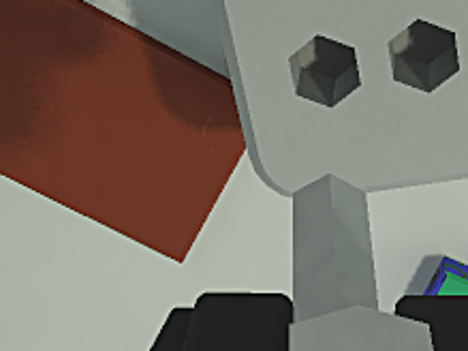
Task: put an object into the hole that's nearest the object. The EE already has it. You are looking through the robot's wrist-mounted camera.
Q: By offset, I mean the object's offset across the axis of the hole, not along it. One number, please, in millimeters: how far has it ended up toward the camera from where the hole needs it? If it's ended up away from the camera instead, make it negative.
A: -2.7 mm
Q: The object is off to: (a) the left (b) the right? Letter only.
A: b
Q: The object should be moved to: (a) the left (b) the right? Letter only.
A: a
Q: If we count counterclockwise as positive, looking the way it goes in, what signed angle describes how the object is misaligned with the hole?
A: -11°
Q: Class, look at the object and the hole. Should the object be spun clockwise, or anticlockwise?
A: anticlockwise
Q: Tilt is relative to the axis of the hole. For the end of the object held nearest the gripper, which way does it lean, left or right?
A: right
